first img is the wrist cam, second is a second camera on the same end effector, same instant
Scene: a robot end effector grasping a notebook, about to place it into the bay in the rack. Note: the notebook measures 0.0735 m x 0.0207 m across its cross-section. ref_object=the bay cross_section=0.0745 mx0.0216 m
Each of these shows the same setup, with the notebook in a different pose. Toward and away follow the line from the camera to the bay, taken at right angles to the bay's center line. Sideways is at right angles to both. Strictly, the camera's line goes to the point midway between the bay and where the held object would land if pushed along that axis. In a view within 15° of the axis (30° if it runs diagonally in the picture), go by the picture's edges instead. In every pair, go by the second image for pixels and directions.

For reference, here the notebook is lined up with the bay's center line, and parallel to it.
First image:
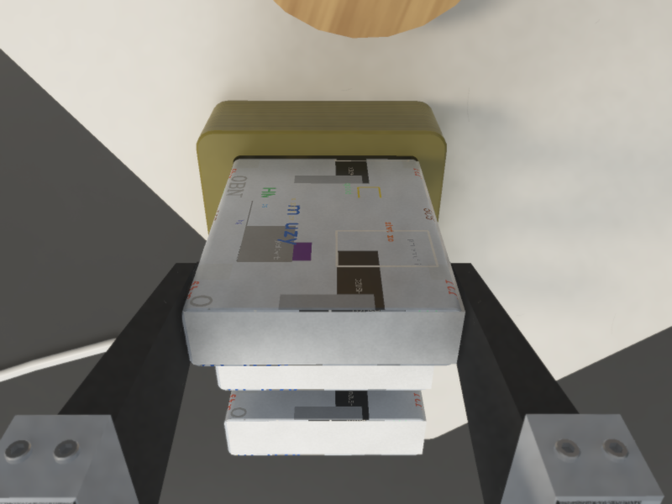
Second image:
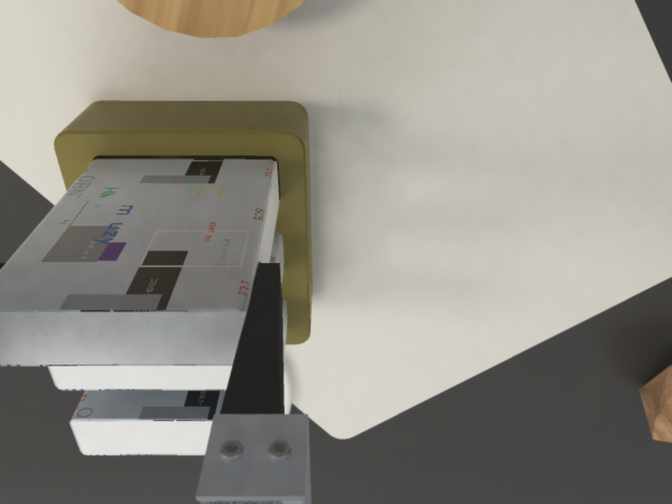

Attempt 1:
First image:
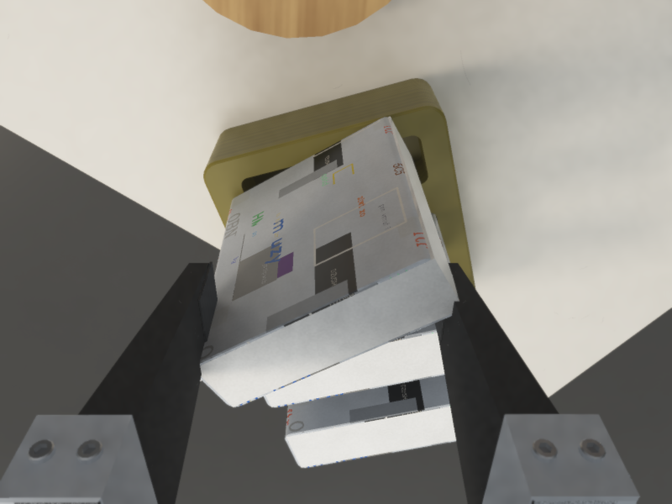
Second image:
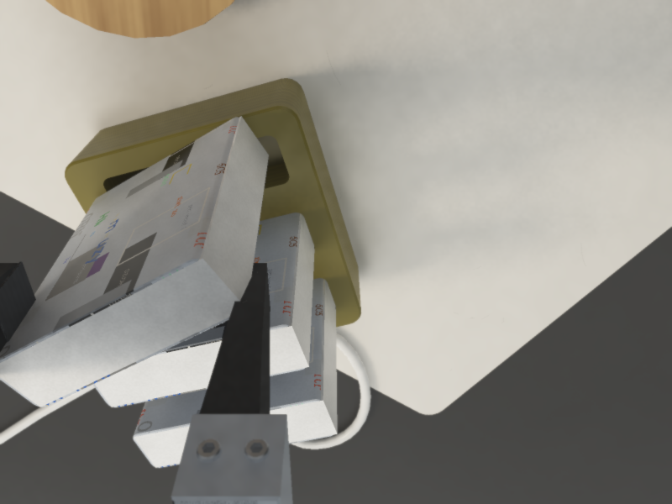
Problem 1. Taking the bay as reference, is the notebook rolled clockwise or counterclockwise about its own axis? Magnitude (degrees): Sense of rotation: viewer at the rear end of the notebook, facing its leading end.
counterclockwise, 14°
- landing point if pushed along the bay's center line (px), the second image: [179, 178]

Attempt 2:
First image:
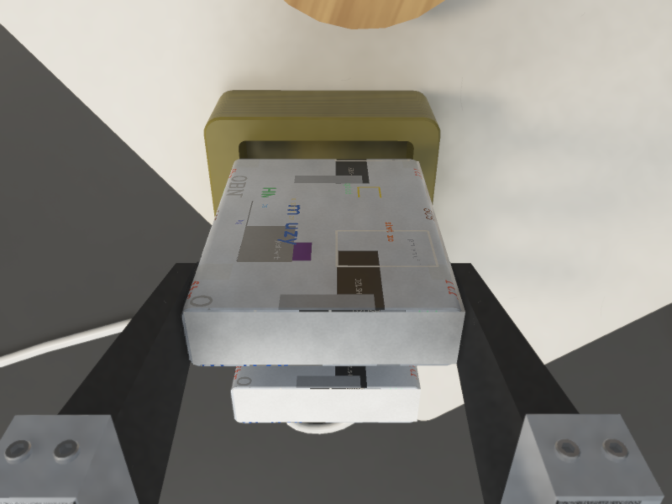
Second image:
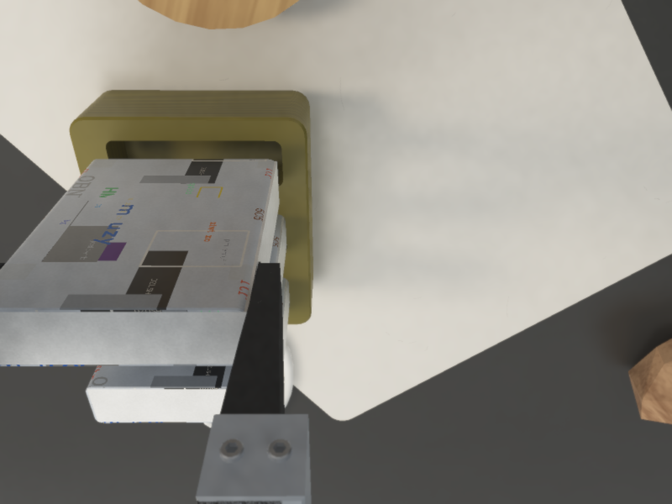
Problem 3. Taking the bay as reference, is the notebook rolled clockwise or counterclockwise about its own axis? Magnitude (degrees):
0°
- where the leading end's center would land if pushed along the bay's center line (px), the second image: [196, 163]
